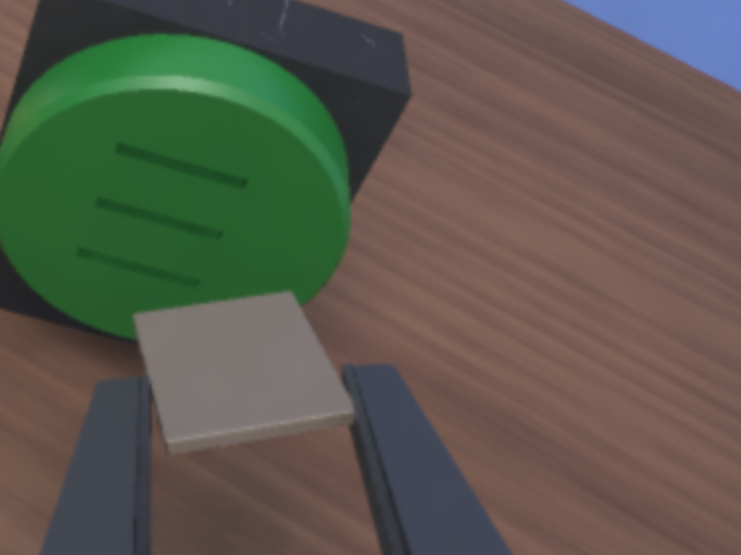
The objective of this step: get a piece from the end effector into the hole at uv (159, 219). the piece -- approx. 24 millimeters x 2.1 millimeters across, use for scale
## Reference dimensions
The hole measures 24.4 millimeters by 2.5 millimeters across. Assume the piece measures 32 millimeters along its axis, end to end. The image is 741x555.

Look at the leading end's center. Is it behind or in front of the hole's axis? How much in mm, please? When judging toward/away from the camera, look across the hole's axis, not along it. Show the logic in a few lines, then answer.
Leading end at (213, 308), hole at (159, 219)
Gap along the axis ≈ 37.9 mm
Pushed straight in, it lands at (224, 146)
Its miss has a component of 78.6 px toward the viewer
Scale that way ≈ 4.13 px/mm
Offset = 78.6 / 4.13 = 19.0 mm
Final answer: In front, 19.0 mm
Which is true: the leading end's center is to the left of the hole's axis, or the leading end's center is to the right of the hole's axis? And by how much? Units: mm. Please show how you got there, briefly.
Leading end at (213, 308), hole at (159, 219)
Gap along the axis ≈ 37.9 mm
Pushed straight in, it lands at (224, 146)
Its miss has a component of 57.3 px to the right
Scale that way ≈ 5.51 px/mm
Offset = 57.3 / 5.51 = 10.4 mm
Final answer: Right, 10.4 mm
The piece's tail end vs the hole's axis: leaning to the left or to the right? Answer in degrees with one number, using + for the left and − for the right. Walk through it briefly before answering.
Leading end at (213, 308)
30 mm back along its center line: (259, 423)
If it were straight, that would be at (201, 484)
The difference has a component of 49.8 px to the right
At about 7.93 px/mm, that's 49.8 / 7.93 = 6.3 mm
Its tail end leans asin(6.3 / 30) = 12° that way, so its leading end points to the left
Final answer: -12
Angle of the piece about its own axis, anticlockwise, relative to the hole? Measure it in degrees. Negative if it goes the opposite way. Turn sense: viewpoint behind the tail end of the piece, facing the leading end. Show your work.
Across its leading end, its midline runs from (133, 319) to (290, 296)
Matched to the hole, that would run from (136, 293) to (287, 322)
So it's rolled about 20° anticlockwise
Final answer: 20
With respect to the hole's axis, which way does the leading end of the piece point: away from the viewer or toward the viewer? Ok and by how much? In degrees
Away, 20 degrees
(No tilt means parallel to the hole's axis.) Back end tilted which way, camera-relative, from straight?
Toward the camera.
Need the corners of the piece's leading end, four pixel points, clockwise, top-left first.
(132, 313), (290, 290), (291, 303), (133, 326)
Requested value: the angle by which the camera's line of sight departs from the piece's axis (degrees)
30 degrees
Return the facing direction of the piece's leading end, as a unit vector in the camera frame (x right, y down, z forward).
[-0.20, -0.29, 0.94]
